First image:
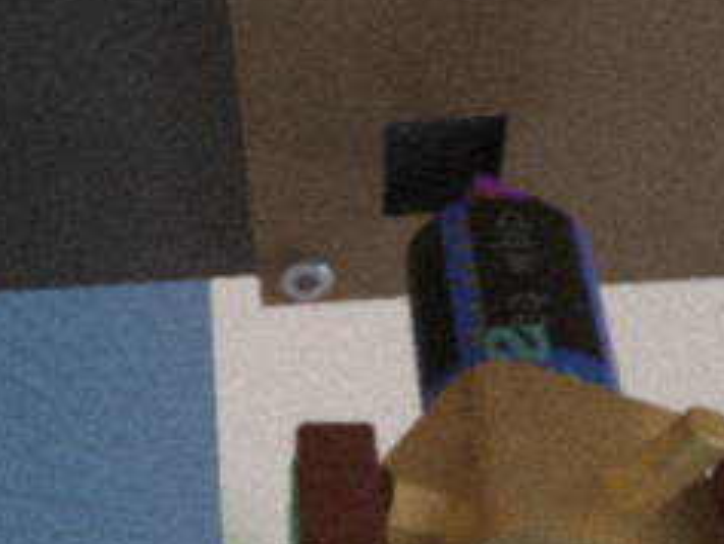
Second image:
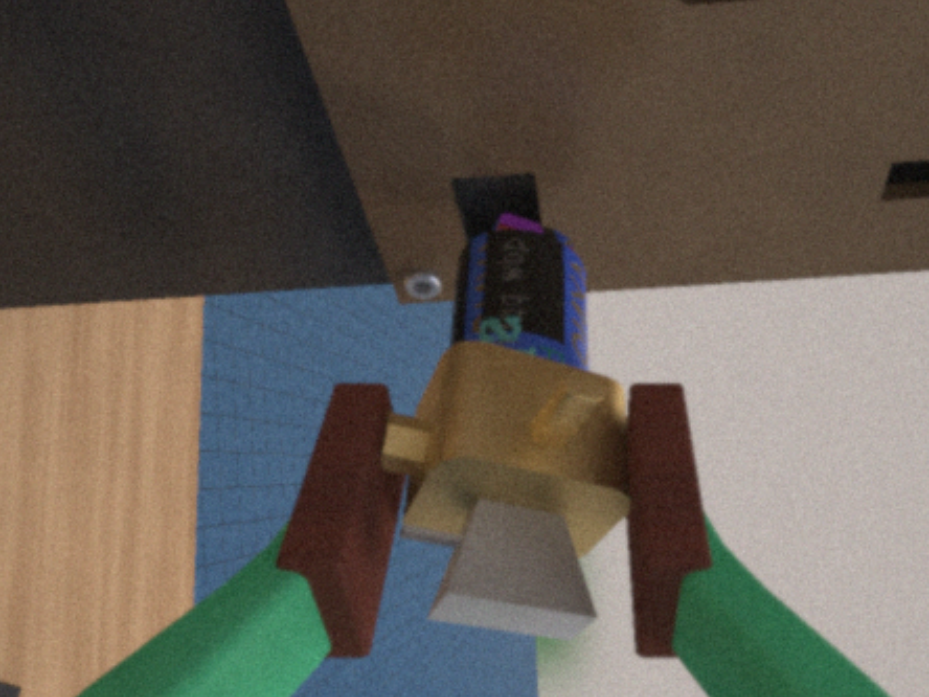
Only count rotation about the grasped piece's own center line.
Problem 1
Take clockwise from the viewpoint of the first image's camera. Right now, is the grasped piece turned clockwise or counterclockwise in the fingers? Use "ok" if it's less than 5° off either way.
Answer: Clockwise

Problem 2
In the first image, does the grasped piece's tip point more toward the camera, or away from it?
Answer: Away

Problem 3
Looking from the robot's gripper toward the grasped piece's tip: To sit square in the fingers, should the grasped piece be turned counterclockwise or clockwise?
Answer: Counterclockwise
